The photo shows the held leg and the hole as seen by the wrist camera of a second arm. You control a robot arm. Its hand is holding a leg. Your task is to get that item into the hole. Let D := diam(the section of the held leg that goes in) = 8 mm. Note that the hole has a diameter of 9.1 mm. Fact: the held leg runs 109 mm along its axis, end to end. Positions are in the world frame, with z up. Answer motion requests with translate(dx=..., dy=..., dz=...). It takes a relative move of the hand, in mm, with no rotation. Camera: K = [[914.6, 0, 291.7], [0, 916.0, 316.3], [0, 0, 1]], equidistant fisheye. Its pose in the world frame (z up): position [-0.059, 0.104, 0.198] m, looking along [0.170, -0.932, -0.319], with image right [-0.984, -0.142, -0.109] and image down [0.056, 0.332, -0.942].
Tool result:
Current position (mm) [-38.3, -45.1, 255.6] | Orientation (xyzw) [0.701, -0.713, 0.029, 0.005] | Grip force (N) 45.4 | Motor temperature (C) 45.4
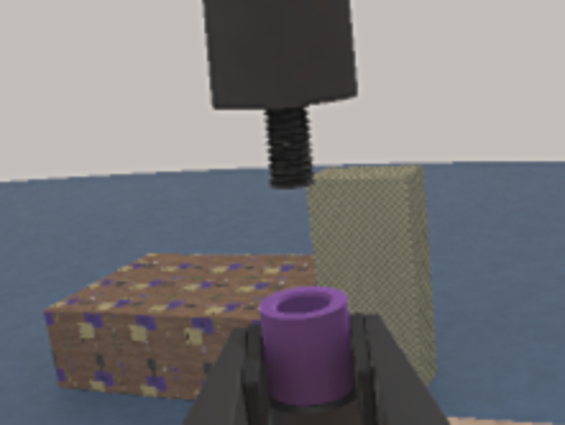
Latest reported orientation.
[0.701, -0.713, 0.029, 0.005]
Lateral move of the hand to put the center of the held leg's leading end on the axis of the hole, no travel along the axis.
translate(dx=-1.0, dy=8.9, dz=-0.4)
